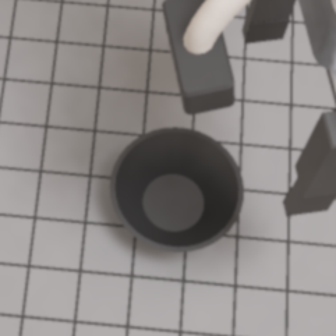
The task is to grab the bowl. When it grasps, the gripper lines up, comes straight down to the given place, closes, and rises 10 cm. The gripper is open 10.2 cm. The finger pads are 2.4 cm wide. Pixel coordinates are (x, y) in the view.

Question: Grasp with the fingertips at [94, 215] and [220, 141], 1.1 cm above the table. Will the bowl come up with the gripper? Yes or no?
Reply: Yes
